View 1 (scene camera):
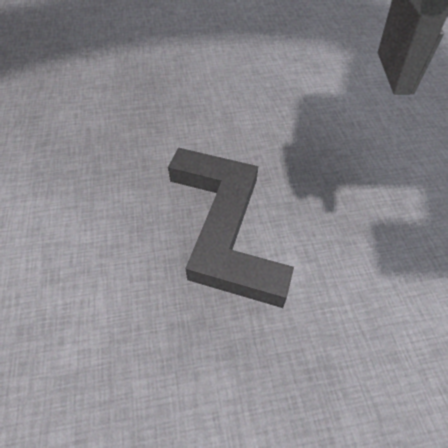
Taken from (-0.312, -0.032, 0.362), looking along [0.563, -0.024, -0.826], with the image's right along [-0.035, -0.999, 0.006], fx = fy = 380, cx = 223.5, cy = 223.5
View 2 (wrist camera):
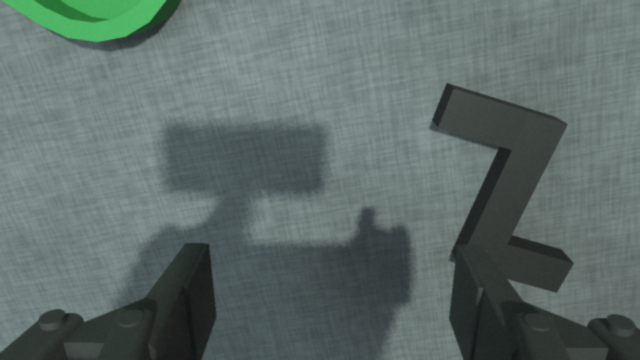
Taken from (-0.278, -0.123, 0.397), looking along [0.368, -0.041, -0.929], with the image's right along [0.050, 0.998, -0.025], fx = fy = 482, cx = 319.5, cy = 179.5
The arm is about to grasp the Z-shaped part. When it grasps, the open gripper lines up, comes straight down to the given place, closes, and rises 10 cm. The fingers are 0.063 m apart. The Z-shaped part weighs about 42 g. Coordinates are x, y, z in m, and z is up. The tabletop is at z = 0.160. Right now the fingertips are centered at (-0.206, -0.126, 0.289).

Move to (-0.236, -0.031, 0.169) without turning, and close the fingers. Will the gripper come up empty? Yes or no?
Yes

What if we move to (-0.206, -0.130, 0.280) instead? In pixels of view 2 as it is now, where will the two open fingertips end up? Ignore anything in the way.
(207, 262) and (430, 264)

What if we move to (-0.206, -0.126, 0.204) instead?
(258, 169) and (406, 169)

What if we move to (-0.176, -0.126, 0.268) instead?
(240, 322) and (432, 324)

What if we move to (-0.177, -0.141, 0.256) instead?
(201, 299) and (380, 301)

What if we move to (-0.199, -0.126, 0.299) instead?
(208, 326) and (460, 329)

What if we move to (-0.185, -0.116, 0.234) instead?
(278, 248) and (442, 249)

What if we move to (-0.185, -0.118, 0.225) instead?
(274, 236) and (430, 237)
